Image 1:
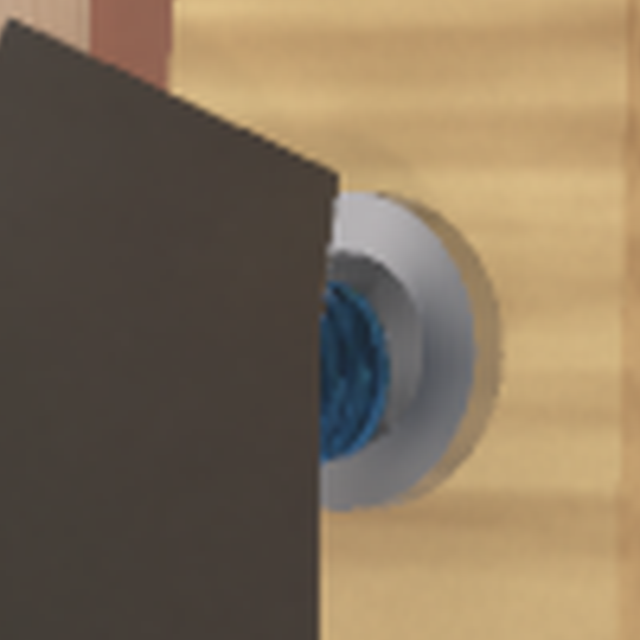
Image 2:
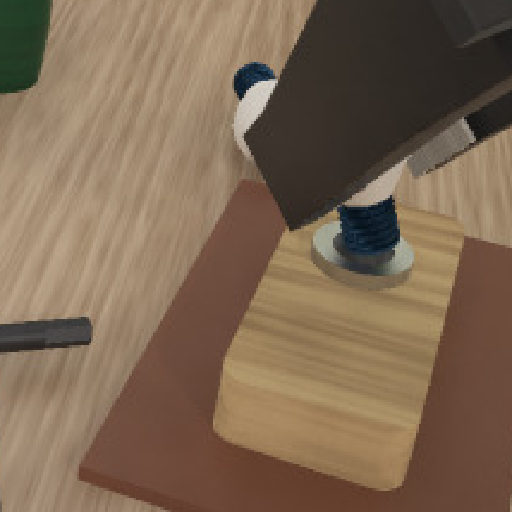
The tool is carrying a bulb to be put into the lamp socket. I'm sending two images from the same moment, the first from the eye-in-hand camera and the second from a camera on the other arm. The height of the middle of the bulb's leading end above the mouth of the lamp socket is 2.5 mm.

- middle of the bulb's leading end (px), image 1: (338, 370)
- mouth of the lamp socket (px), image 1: (339, 349)
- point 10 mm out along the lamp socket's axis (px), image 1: (253, 351)
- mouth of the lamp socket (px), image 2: (363, 247)
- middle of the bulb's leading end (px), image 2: (372, 242)
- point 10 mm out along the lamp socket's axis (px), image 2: (372, 207)
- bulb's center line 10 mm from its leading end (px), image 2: (365, 200)
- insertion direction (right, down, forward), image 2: [-0.07, 0.88, 0.47]
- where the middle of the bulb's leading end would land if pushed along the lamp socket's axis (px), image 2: (369, 252)
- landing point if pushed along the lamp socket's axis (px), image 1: (359, 369)
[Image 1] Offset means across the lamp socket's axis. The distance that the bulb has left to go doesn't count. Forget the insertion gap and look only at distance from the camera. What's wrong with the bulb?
Too close to the camera.
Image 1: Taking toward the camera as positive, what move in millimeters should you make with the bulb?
-2 mm
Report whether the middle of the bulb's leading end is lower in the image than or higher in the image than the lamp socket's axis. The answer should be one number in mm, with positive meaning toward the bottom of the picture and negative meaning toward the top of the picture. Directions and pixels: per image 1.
1
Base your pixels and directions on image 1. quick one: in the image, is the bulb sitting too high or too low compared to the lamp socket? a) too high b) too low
b
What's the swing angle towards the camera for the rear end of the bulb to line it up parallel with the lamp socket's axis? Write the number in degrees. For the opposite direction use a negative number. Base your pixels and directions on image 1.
19
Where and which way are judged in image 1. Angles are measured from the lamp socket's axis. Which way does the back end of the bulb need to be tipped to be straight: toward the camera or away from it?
The back end needs to be tipped toward the camera.
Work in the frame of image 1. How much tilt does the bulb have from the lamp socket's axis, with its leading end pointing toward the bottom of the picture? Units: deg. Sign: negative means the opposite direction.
-1
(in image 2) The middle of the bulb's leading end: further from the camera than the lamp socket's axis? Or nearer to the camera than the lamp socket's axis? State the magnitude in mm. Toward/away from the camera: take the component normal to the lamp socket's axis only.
1 mm nearer
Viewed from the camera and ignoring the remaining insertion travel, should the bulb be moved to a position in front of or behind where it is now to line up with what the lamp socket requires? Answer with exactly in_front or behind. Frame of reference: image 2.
behind
